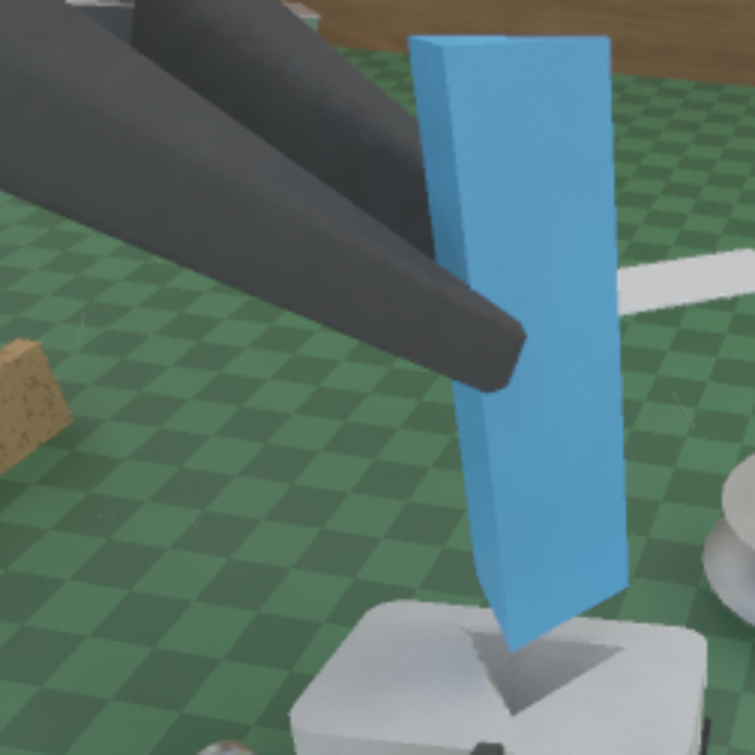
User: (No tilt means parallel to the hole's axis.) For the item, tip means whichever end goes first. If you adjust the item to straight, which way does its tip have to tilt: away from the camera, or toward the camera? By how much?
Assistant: Toward the camera, 2 degrees
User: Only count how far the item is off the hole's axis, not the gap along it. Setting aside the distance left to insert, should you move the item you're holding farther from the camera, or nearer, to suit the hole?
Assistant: Nearer
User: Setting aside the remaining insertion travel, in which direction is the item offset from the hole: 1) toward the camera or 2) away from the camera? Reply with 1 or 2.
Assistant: 2
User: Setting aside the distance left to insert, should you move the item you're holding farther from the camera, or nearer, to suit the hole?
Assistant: Nearer
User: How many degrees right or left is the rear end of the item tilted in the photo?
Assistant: 3° left.
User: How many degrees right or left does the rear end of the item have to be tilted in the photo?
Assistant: 3° right.
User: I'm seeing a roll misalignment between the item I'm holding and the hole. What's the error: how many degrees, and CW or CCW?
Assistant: 3° CW
